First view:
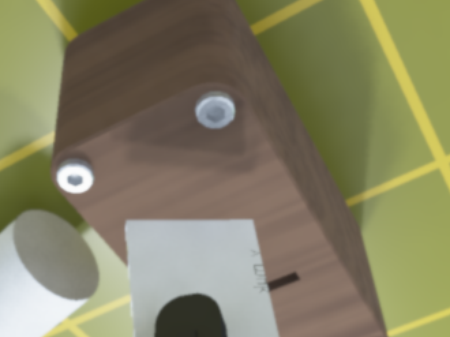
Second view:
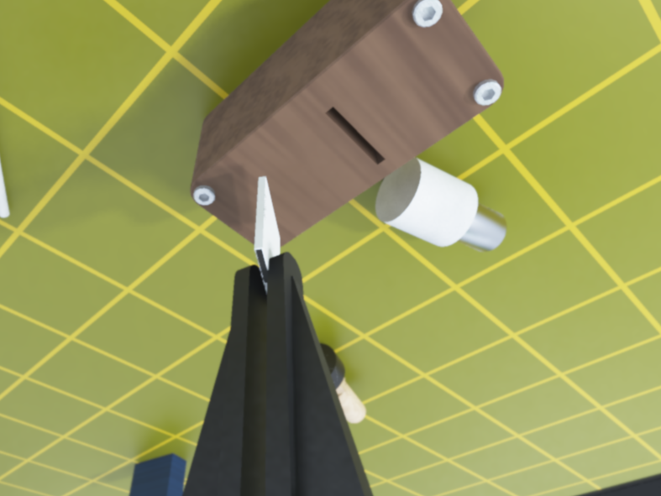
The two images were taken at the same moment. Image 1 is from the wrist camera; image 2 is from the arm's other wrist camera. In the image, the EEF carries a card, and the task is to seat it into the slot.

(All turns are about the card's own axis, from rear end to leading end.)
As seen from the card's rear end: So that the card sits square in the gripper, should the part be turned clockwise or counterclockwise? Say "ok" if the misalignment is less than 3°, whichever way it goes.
Counterclockwise
